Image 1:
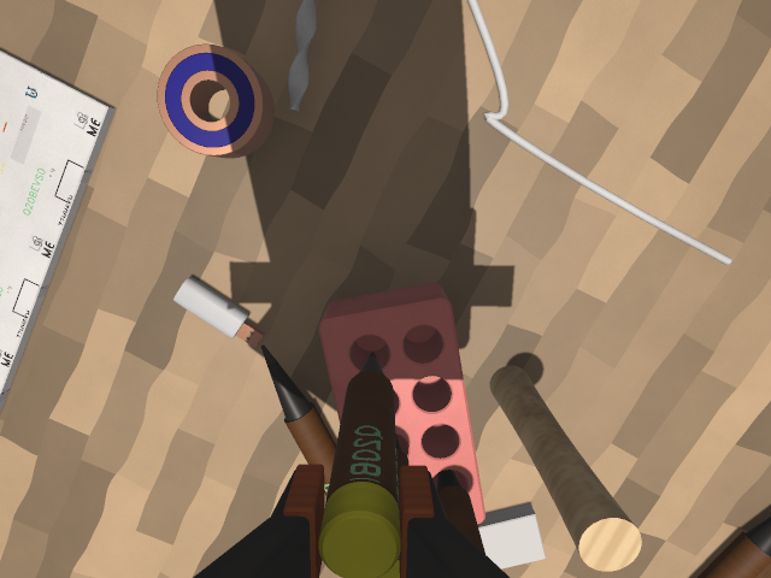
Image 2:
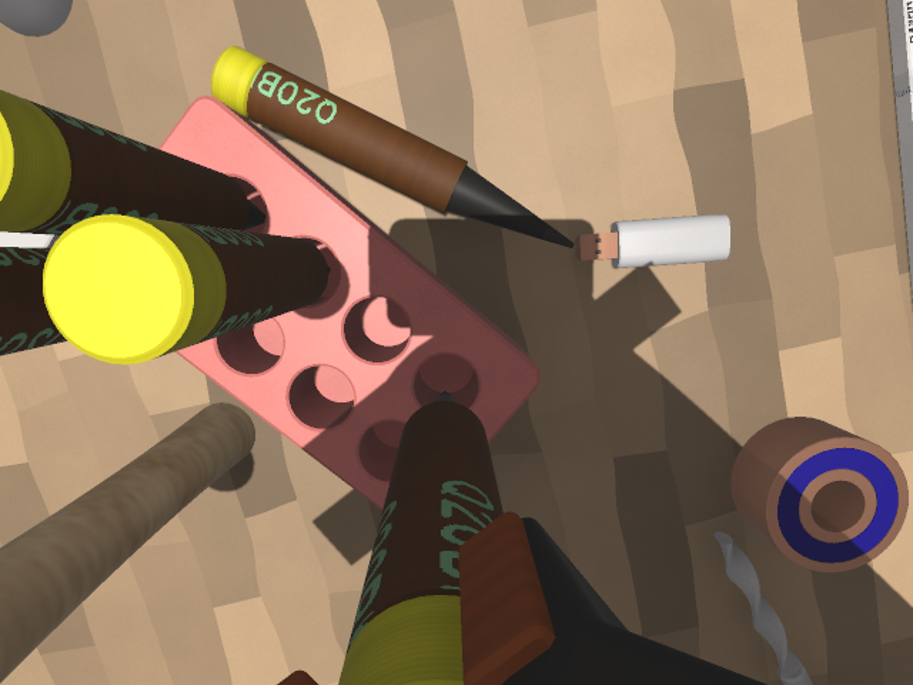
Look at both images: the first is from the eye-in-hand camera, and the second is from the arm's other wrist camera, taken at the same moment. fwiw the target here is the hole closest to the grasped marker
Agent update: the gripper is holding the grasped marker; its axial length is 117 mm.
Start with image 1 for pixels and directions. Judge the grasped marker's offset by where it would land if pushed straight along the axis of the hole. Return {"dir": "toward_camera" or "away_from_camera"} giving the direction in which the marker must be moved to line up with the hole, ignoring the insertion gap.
{"dir": "away_from_camera"}

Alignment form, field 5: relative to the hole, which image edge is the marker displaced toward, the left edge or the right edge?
Right edge
